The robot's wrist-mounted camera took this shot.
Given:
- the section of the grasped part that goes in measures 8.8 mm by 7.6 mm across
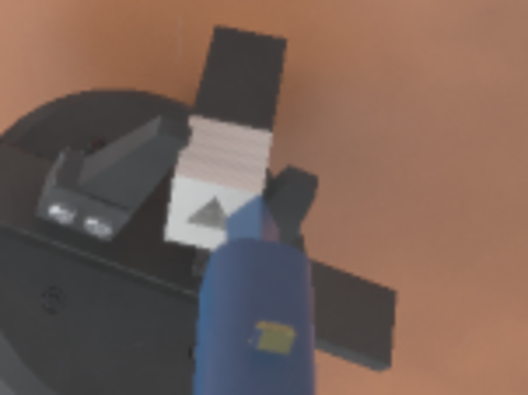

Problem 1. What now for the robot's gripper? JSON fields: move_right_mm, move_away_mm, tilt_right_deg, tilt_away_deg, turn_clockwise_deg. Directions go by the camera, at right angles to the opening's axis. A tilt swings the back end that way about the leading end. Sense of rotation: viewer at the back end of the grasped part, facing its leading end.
{"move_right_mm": -6.9, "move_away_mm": 6.8, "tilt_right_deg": -7, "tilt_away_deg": -2, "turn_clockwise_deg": -3}

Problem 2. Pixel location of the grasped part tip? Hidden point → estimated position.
(254,209)

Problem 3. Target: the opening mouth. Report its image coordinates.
(211,217)

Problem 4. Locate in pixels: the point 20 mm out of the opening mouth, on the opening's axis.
(192,308)

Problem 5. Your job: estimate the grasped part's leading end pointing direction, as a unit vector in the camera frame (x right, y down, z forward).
[0.12, -0.64, 0.76]

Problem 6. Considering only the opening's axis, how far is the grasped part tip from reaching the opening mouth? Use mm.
2 mm

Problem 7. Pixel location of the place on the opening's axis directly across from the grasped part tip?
(209,227)

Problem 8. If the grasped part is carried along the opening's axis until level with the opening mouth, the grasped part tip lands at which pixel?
(256,199)

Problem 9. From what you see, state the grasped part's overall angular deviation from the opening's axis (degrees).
7
